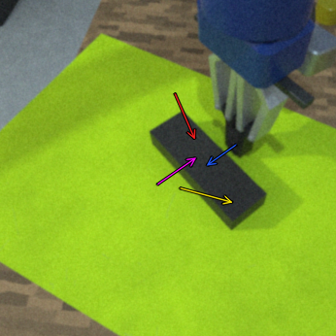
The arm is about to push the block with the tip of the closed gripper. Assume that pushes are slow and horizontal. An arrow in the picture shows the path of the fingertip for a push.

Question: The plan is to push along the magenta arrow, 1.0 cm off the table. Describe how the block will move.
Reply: It slides, and turns clockwise by about 20° (seen from above).

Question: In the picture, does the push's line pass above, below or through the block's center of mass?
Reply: Above it

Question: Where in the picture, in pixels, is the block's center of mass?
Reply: (205, 167)

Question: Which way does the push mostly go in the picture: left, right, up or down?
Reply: right

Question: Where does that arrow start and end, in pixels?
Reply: From (157, 184) to (195, 158)
